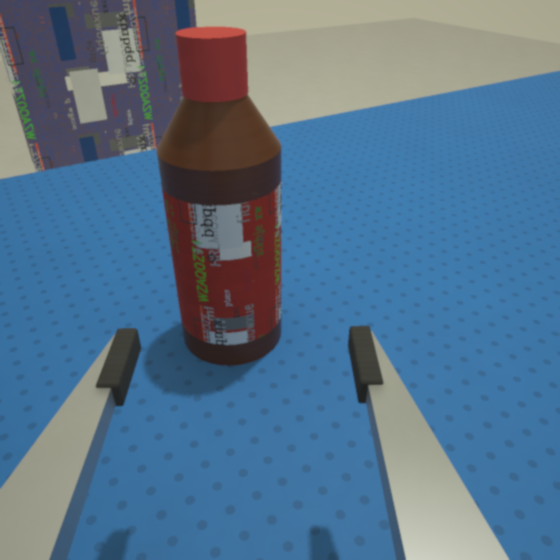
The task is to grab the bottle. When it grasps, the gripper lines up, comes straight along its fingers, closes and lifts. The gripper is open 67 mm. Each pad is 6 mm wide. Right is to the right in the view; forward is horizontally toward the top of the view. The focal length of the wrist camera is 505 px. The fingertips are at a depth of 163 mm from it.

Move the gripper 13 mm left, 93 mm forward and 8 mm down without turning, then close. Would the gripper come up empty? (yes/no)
no

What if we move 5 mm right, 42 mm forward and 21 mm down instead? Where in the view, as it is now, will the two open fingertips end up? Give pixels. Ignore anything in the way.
(182, 309) and (344, 307)

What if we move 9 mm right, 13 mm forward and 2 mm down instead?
(175, 317) and (370, 315)
